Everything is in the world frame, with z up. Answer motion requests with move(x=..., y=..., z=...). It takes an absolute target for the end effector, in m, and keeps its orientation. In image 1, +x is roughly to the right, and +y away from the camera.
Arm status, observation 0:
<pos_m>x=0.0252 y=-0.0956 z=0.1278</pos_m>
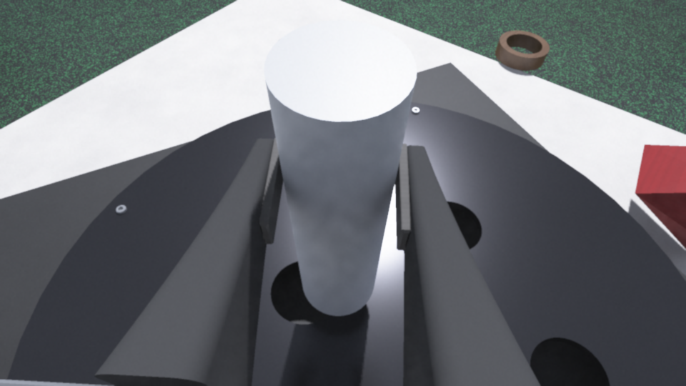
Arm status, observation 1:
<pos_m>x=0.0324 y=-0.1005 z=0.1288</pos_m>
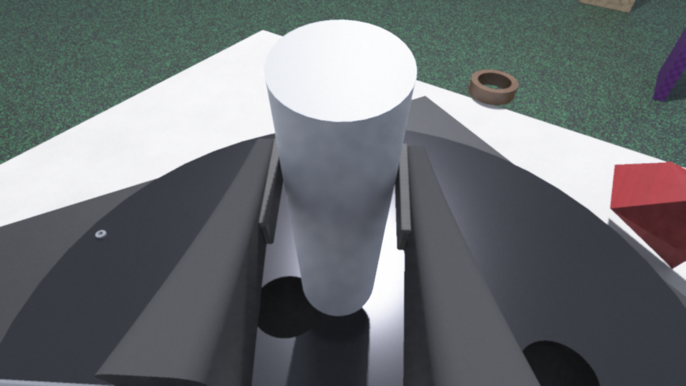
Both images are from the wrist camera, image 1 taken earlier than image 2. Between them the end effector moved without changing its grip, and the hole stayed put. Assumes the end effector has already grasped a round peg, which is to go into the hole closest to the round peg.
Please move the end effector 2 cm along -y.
move(x=0.0324, y=-0.1205, z=0.1288)

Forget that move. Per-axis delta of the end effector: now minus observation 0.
x=0.0072 y=-0.0049 z=0.0010
